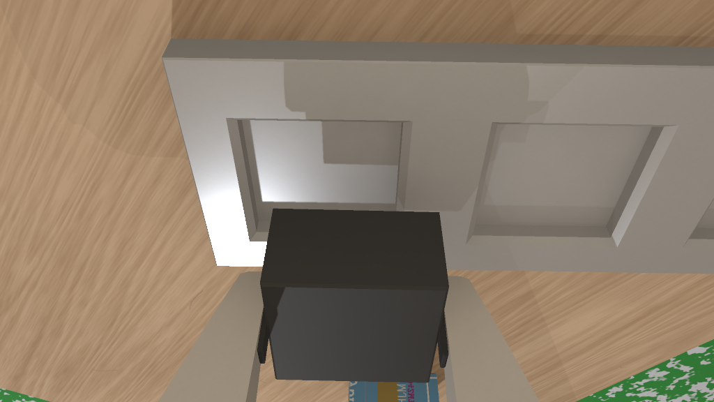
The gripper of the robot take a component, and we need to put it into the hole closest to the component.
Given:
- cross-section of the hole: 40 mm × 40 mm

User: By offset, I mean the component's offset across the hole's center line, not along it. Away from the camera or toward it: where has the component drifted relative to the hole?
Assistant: Away from it
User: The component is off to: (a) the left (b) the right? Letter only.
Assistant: b
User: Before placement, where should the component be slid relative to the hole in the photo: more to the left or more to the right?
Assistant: It should be slid more to the left.
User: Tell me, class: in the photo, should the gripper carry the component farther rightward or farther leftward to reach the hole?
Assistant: It should carry it farther leftward.
